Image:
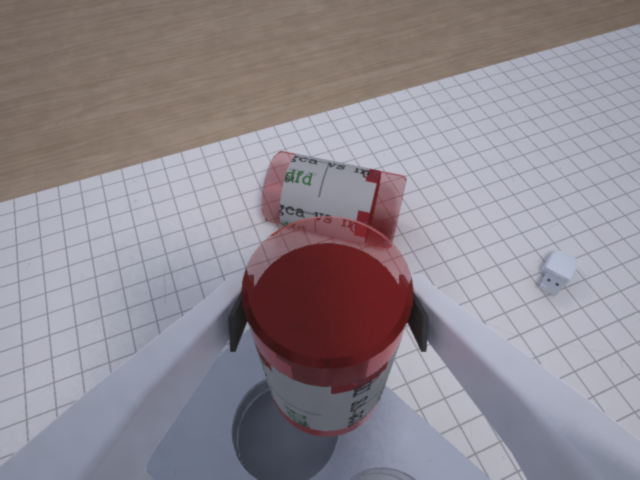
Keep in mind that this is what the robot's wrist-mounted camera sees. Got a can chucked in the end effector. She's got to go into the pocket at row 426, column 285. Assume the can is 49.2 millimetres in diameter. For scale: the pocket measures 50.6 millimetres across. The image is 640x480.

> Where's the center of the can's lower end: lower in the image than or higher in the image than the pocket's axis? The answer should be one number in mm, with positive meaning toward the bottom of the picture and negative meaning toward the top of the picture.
-13.6
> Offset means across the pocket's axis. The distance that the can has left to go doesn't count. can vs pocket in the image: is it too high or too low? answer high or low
high
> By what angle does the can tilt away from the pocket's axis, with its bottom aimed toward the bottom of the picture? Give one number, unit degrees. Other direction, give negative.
0.0
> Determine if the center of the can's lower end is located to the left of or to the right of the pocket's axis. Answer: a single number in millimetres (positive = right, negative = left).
19.3
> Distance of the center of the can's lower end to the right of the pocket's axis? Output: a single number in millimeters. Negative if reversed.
19.3
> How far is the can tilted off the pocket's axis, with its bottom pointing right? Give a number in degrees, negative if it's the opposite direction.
0.5
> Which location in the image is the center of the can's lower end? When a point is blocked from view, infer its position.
(326,378)
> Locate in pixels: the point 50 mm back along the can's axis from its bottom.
(326,332)
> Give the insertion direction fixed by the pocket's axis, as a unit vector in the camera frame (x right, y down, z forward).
[0.00, 0.56, 0.83]
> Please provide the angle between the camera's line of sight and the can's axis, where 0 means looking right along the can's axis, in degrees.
17.6 degrees
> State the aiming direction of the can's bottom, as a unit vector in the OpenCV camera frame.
[0.01, 0.56, 0.83]
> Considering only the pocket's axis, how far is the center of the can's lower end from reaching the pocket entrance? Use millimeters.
Unclear from nearly end-on: roughly 10 to 35 mm. A side view would help.
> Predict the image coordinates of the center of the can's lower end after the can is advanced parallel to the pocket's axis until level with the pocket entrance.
(325,397)
